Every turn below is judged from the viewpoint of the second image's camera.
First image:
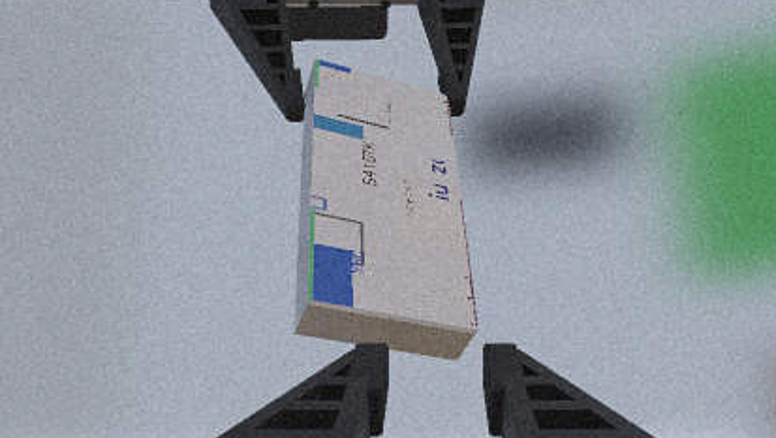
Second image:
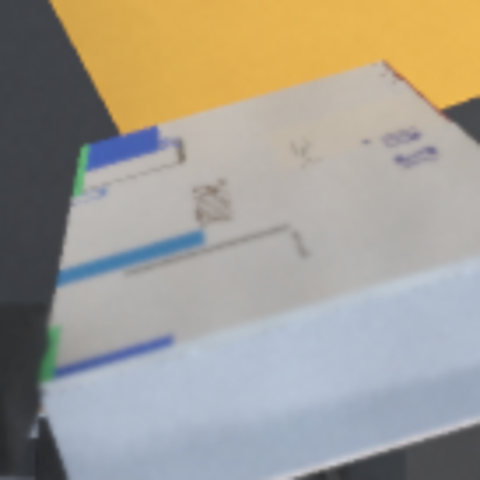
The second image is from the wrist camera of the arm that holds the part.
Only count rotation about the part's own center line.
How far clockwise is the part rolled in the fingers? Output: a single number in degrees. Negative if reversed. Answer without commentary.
-15
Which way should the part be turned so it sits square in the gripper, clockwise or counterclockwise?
Clockwise
